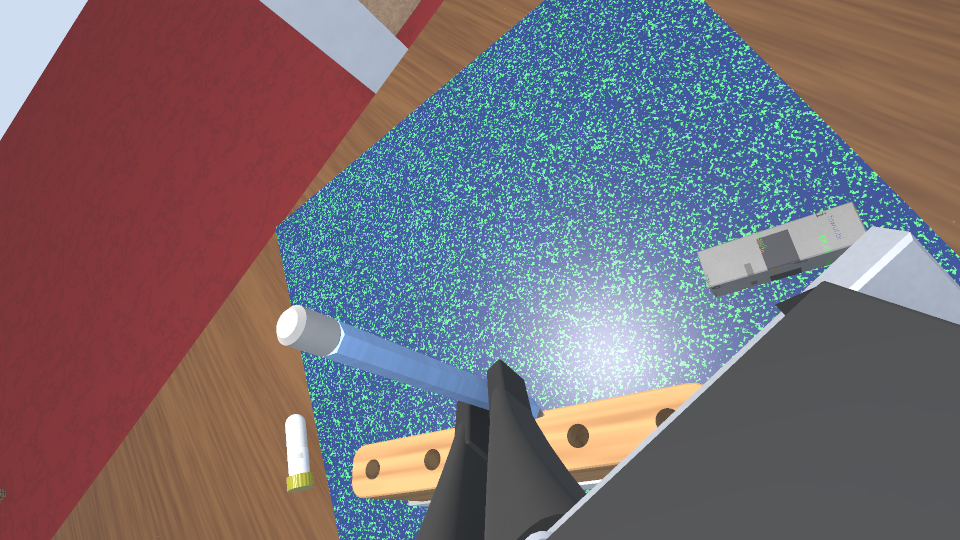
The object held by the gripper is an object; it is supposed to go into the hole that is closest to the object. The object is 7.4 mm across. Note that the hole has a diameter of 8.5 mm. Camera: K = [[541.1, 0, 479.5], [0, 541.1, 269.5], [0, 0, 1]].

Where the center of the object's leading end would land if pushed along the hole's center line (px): [581, 428]
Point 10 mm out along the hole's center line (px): [566, 432]
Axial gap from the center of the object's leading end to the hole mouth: 32 mm
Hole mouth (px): [577, 435]
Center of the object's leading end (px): [543, 415]
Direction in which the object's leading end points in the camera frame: [0.53, 0.36, 0.77]
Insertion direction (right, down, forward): [0.53, 0.36, 0.77]
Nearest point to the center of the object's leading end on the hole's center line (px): [539, 423]
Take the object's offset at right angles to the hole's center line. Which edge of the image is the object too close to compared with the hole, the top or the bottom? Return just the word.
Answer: top
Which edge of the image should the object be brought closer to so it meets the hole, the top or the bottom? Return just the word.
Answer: bottom
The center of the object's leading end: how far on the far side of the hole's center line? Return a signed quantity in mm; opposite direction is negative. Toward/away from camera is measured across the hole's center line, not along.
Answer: -1
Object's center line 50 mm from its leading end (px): [455, 383]
